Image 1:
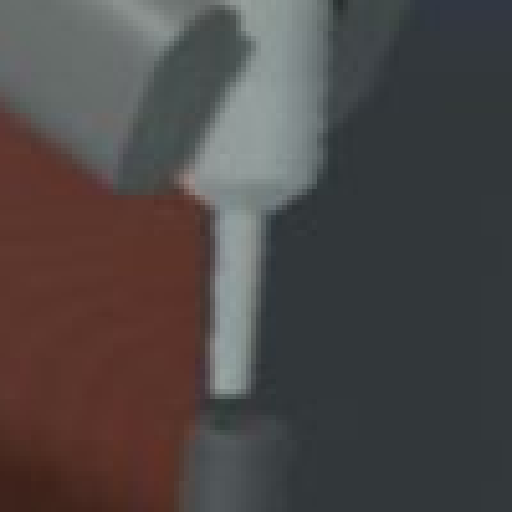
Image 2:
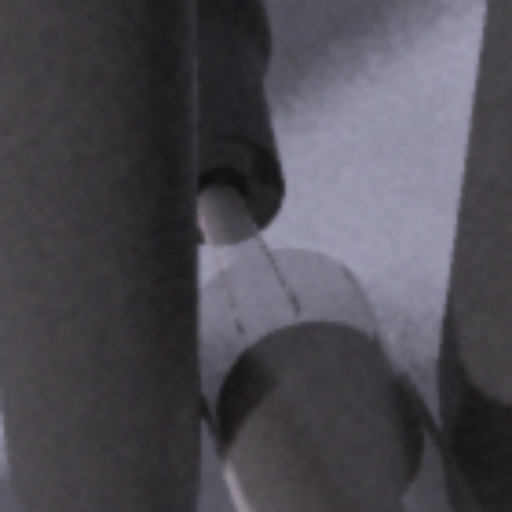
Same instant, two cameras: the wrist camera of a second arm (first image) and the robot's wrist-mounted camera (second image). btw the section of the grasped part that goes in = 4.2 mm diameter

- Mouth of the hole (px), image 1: [238, 425]
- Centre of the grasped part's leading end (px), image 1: [230, 392]
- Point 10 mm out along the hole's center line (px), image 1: [248, 318]
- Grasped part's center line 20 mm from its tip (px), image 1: [245, 171]
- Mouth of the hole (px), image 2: [221, 194]
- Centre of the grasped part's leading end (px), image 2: [218, 205]
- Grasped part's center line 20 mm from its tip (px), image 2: [279, 341]
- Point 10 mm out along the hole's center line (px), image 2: [235, 270]
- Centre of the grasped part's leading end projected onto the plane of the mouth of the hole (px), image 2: [214, 183]
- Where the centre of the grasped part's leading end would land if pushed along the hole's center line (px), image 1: [227, 424]

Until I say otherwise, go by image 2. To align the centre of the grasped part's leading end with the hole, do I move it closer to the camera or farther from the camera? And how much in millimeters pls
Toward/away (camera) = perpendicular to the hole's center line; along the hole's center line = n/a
1.0 mm farther

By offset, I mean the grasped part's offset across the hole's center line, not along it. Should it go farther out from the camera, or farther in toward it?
Farther out from the camera, 1.0 mm.

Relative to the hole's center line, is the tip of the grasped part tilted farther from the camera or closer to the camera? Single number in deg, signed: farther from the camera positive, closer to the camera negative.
4

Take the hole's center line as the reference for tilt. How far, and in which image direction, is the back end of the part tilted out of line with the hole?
7° to the right
